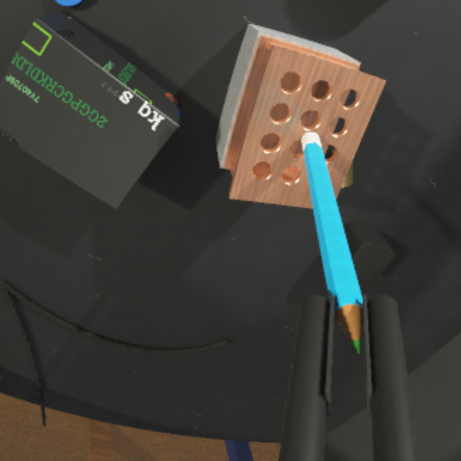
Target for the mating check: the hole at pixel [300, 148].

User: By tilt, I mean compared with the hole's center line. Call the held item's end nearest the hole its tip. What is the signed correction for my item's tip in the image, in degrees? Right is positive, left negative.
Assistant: -11°

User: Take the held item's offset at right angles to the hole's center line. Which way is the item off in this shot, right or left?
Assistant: It's off to the right.

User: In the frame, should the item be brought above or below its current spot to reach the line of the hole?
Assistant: Below

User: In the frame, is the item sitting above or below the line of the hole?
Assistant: Above
